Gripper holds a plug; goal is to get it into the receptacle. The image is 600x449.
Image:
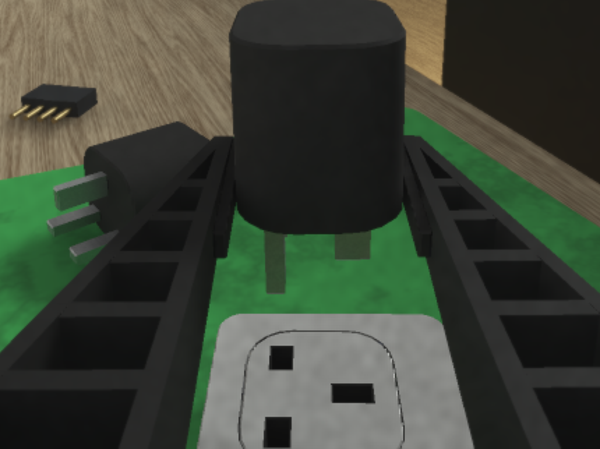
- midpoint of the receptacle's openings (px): (320, 392)
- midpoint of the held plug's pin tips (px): (319, 256)
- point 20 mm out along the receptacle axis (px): (321, 320)
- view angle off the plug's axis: 58 degrees
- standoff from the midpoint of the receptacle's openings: 32 mm
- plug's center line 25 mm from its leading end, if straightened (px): (320, 157)
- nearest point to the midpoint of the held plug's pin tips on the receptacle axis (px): (321, 274)
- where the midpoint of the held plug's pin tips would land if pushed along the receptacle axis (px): (318, 371)
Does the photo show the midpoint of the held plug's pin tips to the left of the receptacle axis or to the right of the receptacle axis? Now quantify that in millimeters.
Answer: 0 mm
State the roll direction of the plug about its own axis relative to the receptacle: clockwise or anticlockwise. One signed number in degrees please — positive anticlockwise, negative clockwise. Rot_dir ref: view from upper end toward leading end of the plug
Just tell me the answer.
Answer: 1
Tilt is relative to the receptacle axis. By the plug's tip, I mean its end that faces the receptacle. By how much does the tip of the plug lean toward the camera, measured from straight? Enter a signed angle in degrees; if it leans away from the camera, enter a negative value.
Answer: 2°
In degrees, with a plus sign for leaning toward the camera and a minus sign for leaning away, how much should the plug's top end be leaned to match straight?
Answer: +2°
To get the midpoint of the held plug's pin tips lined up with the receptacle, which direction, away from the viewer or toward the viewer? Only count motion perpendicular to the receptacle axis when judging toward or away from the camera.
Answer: toward
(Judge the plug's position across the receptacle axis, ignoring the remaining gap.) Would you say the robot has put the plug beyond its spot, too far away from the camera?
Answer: Yes
